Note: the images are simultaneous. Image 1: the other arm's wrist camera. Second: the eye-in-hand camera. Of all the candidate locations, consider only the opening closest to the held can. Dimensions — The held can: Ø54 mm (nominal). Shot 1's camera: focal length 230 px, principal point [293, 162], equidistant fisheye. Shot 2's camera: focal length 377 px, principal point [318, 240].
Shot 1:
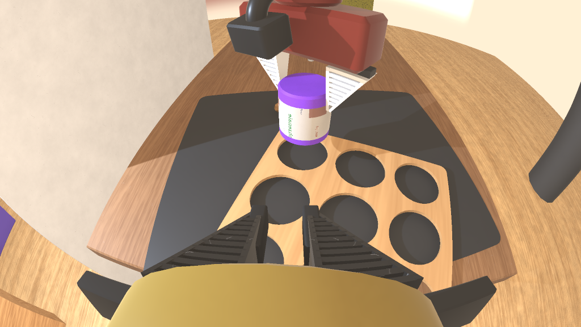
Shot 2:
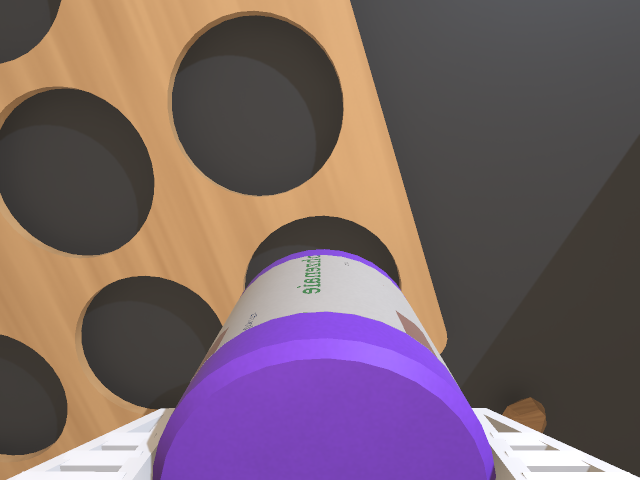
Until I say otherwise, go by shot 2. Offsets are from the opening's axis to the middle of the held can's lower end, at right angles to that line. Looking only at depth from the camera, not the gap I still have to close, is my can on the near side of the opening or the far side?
It's on the far side.
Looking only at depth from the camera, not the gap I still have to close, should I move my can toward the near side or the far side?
Toward the near side.
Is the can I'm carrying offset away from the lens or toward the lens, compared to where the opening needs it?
It's offset away from the lens.
